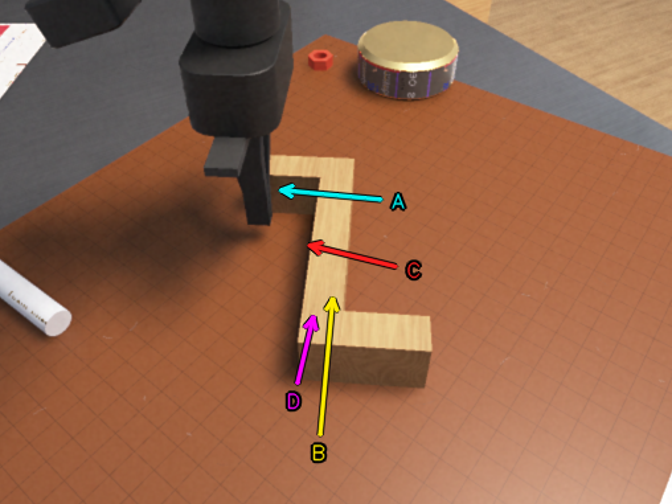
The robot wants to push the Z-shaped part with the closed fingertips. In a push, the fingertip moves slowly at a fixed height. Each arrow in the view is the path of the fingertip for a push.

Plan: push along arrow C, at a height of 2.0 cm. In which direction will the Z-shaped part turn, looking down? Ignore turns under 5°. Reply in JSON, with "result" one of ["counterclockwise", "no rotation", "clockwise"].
{"result": "no rotation"}
